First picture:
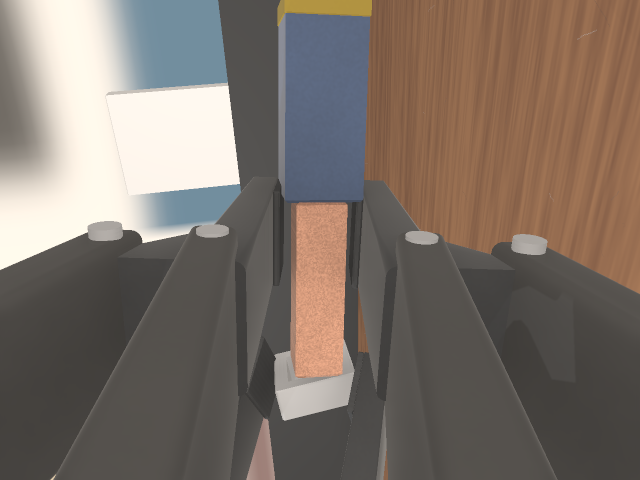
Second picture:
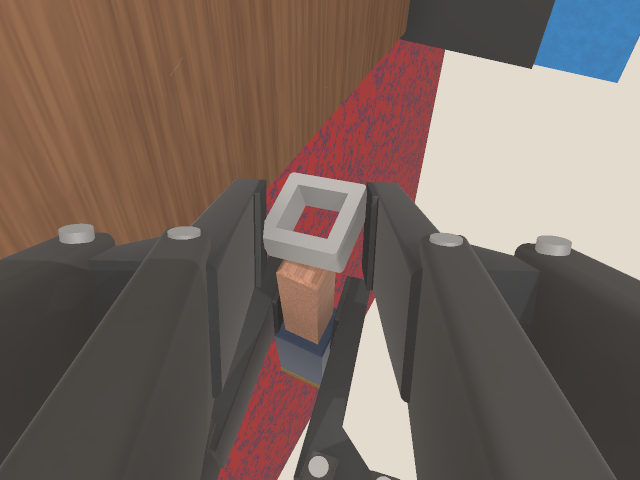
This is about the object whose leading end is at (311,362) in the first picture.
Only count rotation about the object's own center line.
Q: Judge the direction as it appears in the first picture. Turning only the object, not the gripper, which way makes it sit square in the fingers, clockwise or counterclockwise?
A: clockwise

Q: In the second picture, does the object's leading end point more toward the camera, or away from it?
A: away

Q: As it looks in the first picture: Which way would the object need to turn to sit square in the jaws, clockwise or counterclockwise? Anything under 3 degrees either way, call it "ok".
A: clockwise

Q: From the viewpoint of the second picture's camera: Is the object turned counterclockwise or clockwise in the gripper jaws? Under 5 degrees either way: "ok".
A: clockwise

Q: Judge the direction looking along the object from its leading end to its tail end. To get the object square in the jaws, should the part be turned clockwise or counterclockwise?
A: clockwise
